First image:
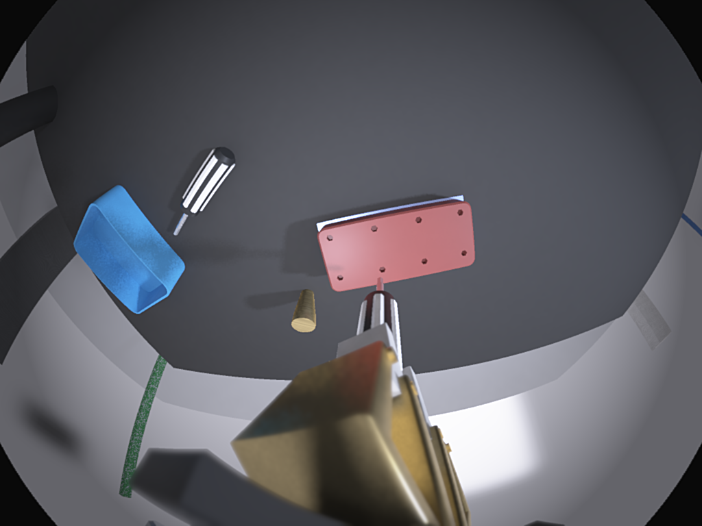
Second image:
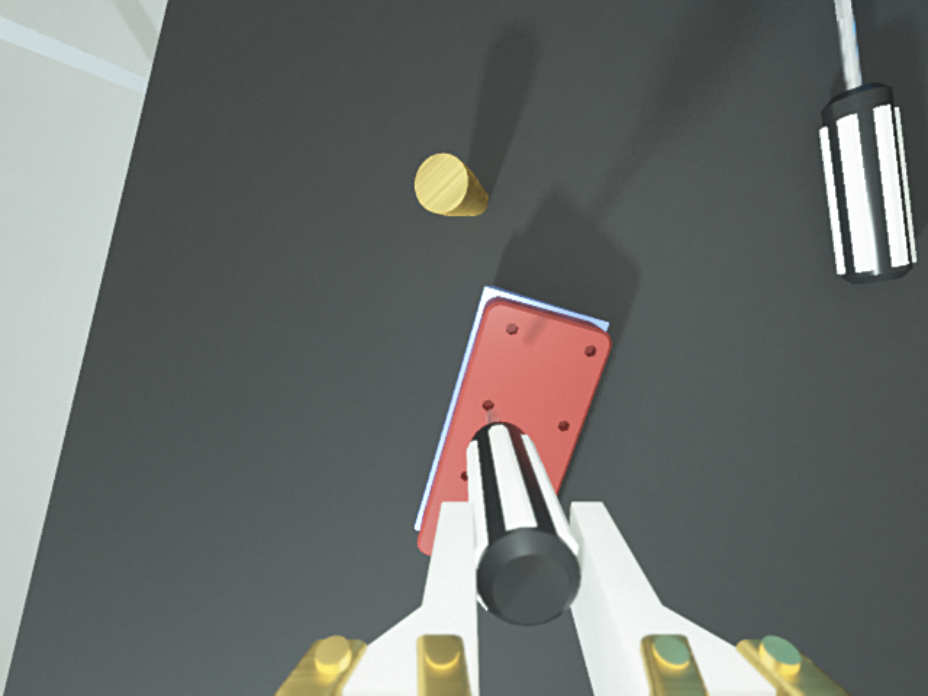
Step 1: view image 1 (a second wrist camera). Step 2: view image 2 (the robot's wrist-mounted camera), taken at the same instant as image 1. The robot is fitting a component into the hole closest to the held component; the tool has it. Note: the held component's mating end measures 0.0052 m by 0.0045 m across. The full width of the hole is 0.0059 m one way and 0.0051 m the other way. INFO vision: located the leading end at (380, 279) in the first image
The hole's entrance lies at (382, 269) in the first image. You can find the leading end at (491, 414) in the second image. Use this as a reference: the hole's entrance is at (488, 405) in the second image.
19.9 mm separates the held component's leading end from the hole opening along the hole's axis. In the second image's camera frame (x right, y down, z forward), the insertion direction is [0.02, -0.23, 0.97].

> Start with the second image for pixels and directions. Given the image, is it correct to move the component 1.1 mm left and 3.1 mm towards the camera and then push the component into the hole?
No. That move goes the wrong way. Swing the component's rear end 2° left and 3° away from the camera, pivoting on its leading end. Roll it 16° clockwise, as seen from its rear end. Shift the component 1.1 mm left and 3.1 mm away from the camera. Then push it straight in.
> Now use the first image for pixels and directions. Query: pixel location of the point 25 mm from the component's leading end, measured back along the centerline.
(379, 294)
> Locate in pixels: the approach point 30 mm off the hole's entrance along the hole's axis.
(385, 284)
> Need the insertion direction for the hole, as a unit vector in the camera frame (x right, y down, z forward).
[0.05, -0.34, 0.94]
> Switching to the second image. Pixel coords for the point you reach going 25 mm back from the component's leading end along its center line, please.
(496, 435)
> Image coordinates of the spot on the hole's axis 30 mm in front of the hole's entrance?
(490, 431)
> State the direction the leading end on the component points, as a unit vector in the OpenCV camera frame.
[-0.01, -0.17, 0.99]
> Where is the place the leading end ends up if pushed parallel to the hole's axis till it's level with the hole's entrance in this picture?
(490, 398)
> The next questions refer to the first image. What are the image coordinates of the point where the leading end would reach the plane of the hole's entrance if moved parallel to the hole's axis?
(378, 270)
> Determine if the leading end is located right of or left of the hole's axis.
left
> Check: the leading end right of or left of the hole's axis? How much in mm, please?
3.3 mm left
